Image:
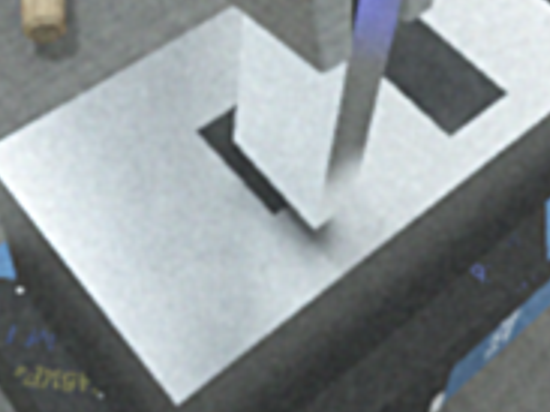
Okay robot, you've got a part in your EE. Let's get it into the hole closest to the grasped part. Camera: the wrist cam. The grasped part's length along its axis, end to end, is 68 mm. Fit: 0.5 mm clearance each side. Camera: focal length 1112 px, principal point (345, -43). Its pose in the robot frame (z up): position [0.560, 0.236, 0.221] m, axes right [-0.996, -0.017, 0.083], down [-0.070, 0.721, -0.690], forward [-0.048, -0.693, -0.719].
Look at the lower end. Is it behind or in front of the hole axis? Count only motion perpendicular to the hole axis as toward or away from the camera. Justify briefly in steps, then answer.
Lower end at (292, 173), hole at (254, 157)
Gap along the axis ≈ 5.0 mm
Pushed straight in, it lands at (290, 191)
Its miss has a component of 31.5 px toward the viewer
Scale that way ≈ 5.57 px/mm
Offset = 31.5 / 5.57 = 5.7 mm
So: In front
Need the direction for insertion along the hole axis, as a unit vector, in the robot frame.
[0.00, 0.00, -1.00]
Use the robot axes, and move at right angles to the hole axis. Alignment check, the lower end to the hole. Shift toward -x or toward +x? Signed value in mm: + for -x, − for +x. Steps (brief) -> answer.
Move to the right ≈ -5.9 mm, along [-1.00, -0.01, 0.00]
Move away from the viewer ≈ 5.7 mm, along [0.01, -1.00, 0.00]
x: -5.9 × -1.0 + 5.7 × 0.01 = 6.0 mm
So: -6.0
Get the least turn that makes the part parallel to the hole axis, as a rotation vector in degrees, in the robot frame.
[2, 2, 0]
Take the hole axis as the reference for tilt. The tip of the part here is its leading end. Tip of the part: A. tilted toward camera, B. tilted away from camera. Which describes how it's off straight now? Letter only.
B
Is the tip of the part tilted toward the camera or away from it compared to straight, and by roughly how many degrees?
Away from the camera, 2°
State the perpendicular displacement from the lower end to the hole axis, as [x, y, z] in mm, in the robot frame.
[5.9, -5.6, 0.0]
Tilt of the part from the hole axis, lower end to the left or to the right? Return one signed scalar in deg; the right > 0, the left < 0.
-2
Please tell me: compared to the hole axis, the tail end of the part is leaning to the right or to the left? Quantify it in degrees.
Right, 2 degrees
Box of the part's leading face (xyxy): [242, 125, 343, 223]
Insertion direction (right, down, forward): [-0.08, 0.69, 0.72]
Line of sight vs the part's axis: 31 degrees
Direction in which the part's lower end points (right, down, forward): [-0.11, 0.66, 0.74]
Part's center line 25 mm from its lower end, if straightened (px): (301, 69)
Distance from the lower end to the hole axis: 8.1 mm
